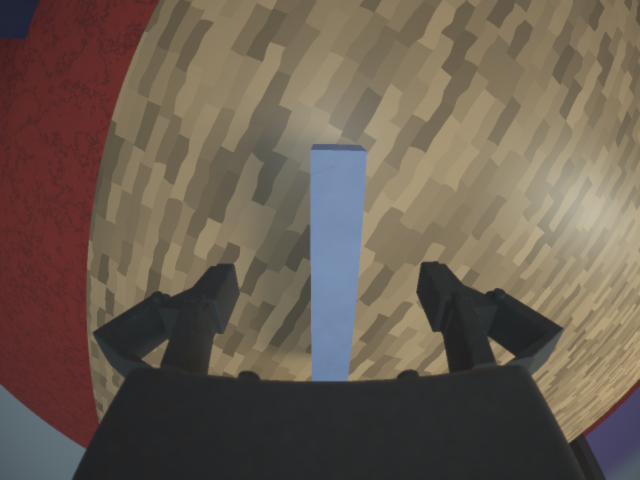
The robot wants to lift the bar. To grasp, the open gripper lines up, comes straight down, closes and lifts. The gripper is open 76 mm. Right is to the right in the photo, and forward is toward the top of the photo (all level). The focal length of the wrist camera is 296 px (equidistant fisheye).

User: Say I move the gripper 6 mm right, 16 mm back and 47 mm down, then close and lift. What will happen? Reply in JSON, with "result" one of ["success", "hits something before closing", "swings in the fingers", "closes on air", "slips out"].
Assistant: {"result": "closes on air"}

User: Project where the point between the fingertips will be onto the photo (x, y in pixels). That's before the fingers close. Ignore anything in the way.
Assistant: [336, 259]

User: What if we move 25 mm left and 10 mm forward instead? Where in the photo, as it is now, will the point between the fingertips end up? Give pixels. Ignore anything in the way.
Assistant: [264, 256]

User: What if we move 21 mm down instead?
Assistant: [327, 256]

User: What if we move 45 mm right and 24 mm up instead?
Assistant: [452, 314]

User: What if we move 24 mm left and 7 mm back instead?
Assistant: [271, 292]

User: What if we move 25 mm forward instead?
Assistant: [328, 223]

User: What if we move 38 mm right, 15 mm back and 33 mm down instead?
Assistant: [396, 269]
